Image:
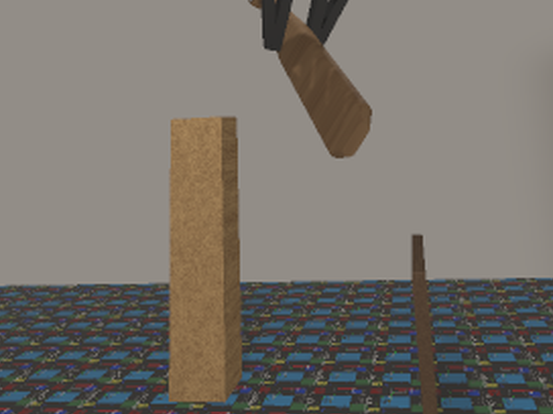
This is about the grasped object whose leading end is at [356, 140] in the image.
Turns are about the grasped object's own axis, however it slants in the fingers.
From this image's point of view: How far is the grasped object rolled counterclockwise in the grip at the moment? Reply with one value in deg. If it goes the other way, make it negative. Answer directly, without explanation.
-19

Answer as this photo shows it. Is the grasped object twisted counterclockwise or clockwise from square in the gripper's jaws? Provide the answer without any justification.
Clockwise

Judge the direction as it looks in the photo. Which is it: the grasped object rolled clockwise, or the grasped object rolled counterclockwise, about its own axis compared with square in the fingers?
Clockwise

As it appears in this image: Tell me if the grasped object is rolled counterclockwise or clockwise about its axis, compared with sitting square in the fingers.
Clockwise

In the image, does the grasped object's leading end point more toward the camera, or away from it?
Toward
